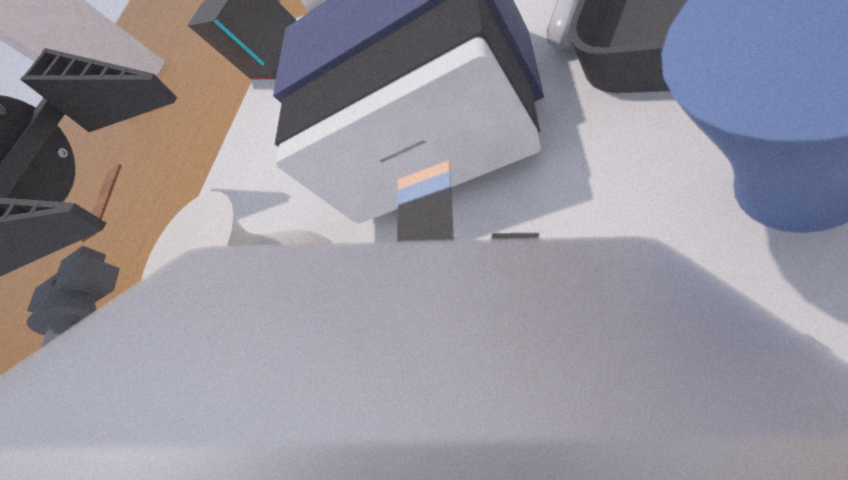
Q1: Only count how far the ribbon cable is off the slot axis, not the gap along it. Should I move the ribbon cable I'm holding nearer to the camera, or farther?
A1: I should move it farther.
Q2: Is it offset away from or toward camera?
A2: Toward
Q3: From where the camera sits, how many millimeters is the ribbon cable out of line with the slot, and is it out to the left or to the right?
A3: 6.7 mm, to the right
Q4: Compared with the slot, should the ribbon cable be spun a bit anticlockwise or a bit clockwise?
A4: anticlockwise
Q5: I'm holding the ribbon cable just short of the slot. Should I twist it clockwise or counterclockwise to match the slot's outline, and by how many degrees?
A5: Counterclockwise, 3.4 degrees.
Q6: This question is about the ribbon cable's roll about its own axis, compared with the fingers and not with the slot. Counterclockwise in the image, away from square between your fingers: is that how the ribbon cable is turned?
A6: Yes
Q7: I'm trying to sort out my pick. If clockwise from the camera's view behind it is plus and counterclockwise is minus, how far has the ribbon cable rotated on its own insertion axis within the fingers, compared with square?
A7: -26.9°
